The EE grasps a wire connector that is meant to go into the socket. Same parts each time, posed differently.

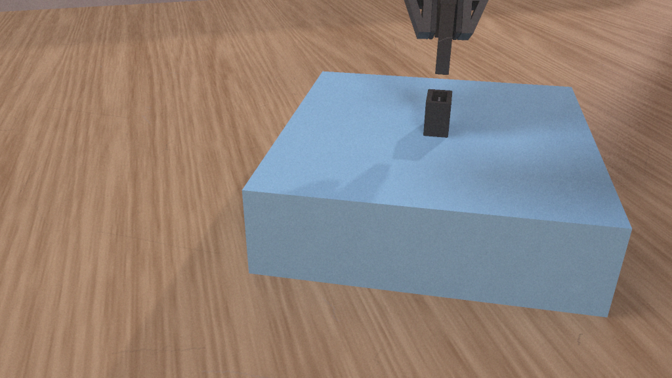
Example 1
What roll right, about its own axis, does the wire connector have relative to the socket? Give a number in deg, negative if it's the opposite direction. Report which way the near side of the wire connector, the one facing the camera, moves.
0

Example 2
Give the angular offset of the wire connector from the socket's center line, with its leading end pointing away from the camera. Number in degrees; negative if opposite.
0
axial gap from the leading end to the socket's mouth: 10 mm

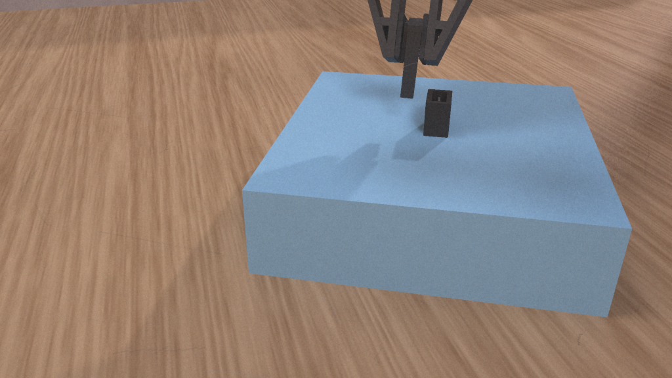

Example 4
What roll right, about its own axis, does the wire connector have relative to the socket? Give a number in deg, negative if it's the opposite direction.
2
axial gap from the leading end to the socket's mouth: 0 mm

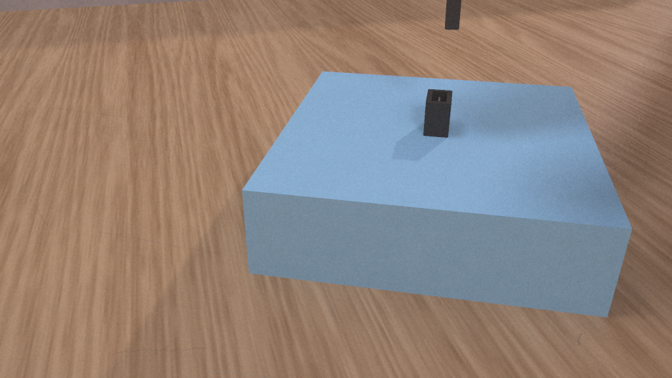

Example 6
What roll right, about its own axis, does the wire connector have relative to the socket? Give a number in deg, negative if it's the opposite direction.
1

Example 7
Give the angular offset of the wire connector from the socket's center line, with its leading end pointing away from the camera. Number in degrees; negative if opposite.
4
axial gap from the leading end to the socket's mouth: 28 mm

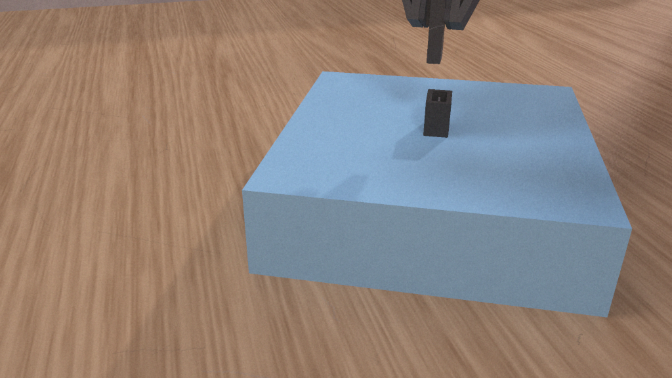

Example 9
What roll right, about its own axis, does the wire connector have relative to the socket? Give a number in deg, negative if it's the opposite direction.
-2

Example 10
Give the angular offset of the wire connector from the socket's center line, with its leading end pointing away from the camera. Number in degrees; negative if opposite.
0
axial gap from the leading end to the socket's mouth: 15 mm

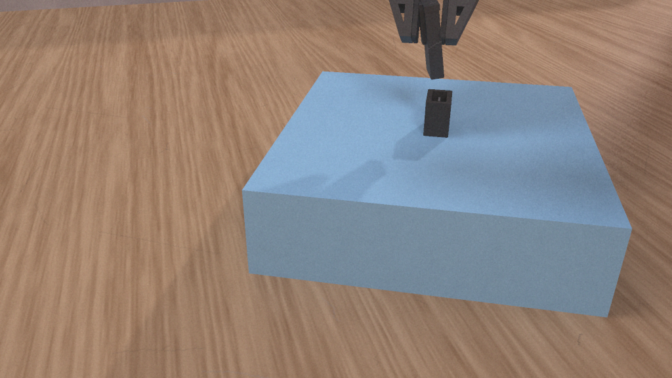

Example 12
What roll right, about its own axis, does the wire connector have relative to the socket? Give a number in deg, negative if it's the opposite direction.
13

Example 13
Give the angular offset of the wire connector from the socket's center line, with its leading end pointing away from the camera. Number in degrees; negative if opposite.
5
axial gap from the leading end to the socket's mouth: 9 mm

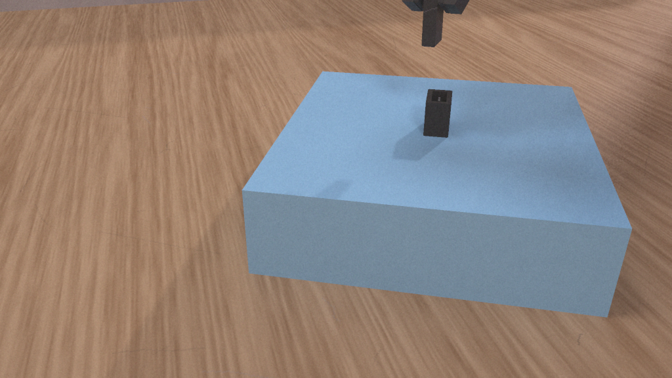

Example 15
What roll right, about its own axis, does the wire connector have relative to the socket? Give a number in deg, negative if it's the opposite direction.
-11

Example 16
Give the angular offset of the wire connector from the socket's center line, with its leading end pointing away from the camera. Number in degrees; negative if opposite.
0
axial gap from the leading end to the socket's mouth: 20 mm

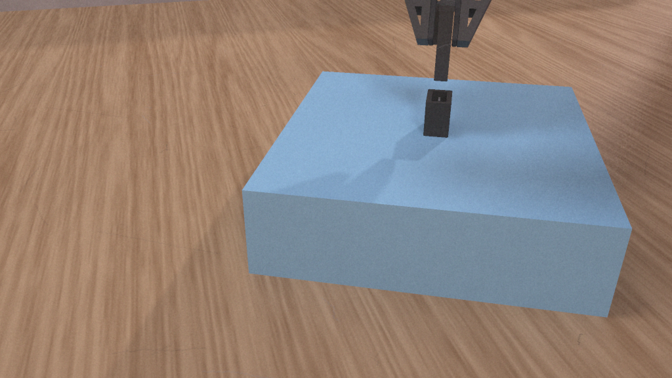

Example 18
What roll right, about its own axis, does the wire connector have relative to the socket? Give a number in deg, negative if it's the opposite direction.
0

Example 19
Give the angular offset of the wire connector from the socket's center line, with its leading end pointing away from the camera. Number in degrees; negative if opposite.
0
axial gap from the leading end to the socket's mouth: 8 mm

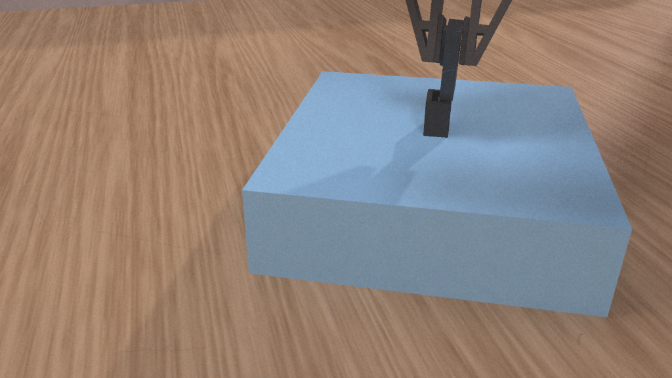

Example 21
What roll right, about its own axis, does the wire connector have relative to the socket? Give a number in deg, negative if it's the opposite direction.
-3

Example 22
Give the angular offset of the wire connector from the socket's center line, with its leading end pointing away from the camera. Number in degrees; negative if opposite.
15
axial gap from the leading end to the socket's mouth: 1 mm
